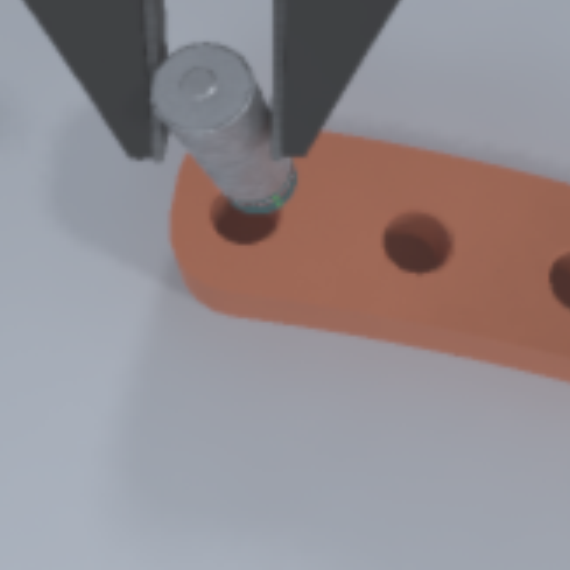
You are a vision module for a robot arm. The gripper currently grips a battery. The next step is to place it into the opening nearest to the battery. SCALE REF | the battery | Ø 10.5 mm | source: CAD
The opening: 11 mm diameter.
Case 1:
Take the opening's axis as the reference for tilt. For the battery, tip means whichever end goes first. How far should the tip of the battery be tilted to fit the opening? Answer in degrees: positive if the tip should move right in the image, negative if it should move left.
-8°
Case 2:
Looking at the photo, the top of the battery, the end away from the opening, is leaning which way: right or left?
left
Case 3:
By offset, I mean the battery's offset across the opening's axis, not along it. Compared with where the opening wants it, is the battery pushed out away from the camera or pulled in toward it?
Pulled in
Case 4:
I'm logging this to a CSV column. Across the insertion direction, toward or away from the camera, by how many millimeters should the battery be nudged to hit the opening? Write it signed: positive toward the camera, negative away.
-1.4
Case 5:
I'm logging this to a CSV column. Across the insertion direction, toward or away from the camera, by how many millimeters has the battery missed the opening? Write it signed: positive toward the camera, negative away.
1.4
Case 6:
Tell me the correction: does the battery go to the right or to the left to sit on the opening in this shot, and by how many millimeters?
To the left, 2.4 millimeters
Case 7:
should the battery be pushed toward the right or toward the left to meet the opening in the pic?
toward the left
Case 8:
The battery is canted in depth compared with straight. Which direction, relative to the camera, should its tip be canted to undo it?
Toward the camera
